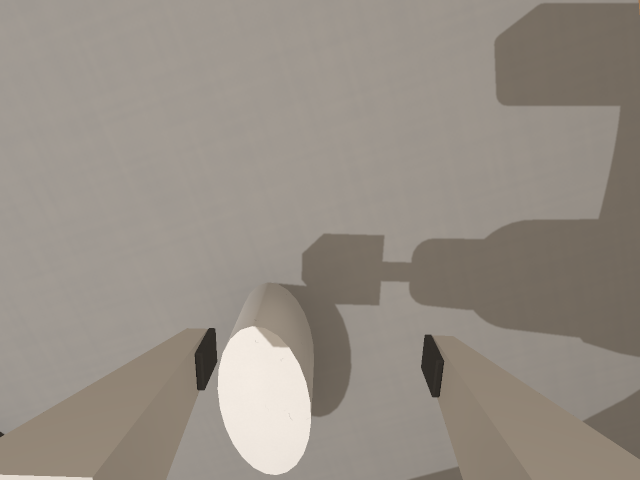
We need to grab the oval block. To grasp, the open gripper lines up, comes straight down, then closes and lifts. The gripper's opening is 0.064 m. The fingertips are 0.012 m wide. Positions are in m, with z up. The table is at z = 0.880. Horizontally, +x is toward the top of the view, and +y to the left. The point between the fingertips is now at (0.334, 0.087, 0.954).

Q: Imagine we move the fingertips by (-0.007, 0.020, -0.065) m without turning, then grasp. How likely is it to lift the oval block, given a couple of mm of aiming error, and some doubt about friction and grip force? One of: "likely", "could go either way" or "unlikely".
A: could go either way
